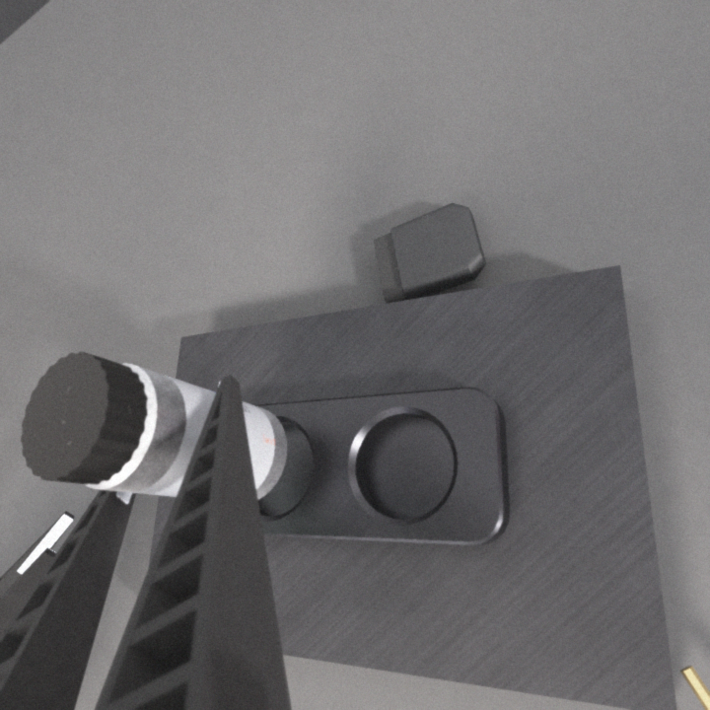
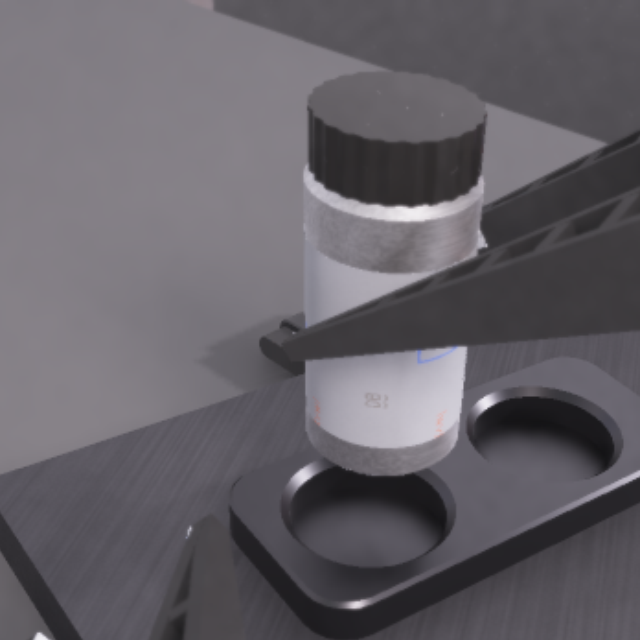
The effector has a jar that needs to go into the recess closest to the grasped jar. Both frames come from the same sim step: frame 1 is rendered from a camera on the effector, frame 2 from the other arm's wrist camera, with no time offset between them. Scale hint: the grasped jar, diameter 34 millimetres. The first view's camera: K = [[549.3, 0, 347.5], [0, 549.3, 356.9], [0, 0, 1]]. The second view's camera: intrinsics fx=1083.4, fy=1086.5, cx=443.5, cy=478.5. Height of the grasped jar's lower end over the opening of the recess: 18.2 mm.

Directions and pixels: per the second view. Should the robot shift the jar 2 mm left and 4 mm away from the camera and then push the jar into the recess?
Not yet. That move goes the wrong way. Shift the jar 2 mm left and 4 mm towards the camera. Then push it straight in.

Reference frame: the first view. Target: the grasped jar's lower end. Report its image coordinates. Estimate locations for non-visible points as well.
(251, 454)

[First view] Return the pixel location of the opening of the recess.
(269, 467)

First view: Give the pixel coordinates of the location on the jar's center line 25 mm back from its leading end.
(203, 444)

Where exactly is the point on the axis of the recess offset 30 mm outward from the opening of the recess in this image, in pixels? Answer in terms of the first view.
(220, 456)

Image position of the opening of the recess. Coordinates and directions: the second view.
(368, 505)

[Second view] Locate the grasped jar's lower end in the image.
(382, 432)

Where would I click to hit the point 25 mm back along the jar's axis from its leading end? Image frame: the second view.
(386, 338)

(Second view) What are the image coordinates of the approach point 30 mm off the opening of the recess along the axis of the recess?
(374, 399)

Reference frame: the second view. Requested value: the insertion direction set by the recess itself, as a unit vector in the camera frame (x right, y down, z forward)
[-0.08, 0.77, 0.63]

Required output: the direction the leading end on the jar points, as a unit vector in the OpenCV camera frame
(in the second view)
[-0.07, 0.76, 0.65]

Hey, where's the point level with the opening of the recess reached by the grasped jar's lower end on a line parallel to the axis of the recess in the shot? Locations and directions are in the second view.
(378, 494)

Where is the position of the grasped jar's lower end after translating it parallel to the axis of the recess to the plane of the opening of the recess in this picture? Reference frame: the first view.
(279, 461)

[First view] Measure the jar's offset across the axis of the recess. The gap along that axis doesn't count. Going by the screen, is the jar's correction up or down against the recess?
The correction is down on the screen.

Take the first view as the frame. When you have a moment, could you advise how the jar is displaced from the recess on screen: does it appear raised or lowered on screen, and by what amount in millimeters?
Raised, 3 mm
